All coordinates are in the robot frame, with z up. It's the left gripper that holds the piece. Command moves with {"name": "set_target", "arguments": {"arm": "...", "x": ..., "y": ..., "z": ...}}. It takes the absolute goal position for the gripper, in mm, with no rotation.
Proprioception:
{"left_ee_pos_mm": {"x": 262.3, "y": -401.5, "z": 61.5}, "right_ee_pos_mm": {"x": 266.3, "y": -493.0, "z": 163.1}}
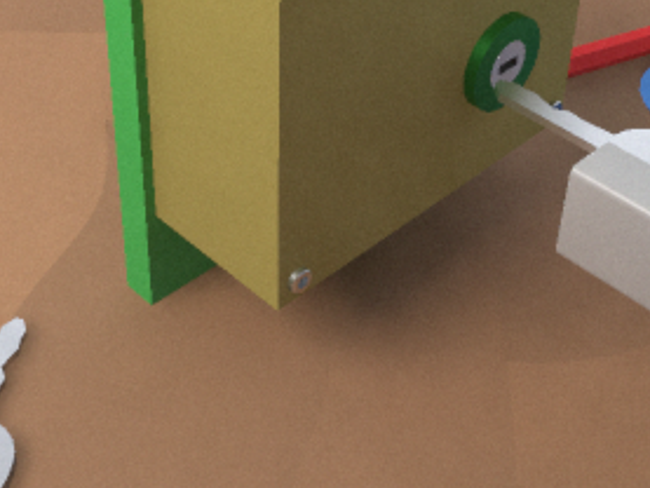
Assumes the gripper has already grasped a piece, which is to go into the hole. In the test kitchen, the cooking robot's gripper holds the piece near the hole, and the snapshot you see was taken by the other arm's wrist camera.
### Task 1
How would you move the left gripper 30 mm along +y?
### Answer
{"name": "set_target", "arguments": {"arm": "left", "x": 262.3, "y": -371.5, "z": 61.5}}
